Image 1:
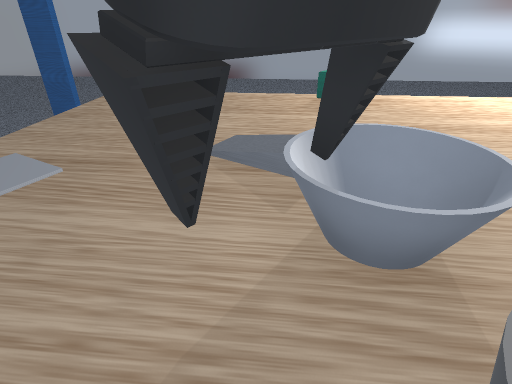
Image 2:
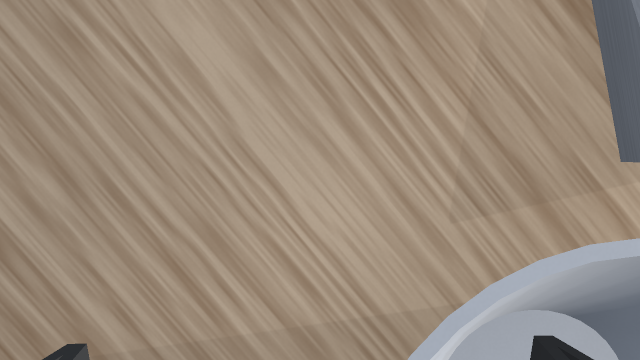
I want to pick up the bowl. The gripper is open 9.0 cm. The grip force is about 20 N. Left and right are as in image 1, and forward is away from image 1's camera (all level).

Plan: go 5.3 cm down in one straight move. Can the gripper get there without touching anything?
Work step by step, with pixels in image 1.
Path of the gripper's tip: (264, 180) to (263, 262)
Height above the table: 4.9 cm to -0.4 cm
After 1.8 cm, a finger hits the bowl at (308, 177).
Answer: No.
